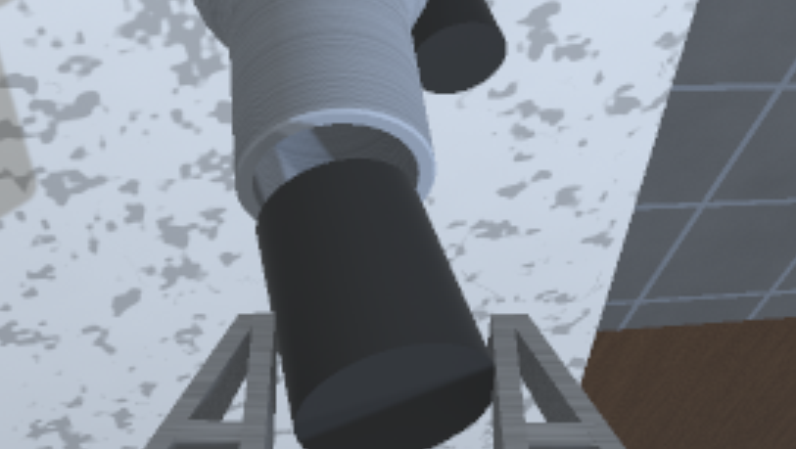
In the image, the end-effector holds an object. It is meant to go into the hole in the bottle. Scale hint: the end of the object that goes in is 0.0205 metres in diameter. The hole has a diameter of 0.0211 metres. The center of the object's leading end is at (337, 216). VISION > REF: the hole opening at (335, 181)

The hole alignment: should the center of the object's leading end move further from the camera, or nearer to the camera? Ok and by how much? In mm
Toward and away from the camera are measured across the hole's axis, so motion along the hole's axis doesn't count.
further, 6.0 mm
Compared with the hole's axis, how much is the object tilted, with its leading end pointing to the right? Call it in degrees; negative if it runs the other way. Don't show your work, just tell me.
-8.7
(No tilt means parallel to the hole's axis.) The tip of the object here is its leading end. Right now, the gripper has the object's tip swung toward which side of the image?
Left
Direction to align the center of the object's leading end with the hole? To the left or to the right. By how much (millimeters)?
right, 0.3 mm
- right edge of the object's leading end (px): (417, 197)
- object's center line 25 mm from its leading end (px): (395, 399)
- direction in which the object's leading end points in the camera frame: [-0.22, -0.70, 0.68]
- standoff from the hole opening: 10.4 mm
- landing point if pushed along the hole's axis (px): (330, 150)
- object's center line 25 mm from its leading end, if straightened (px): (358, 405)
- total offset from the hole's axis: 6.0 mm
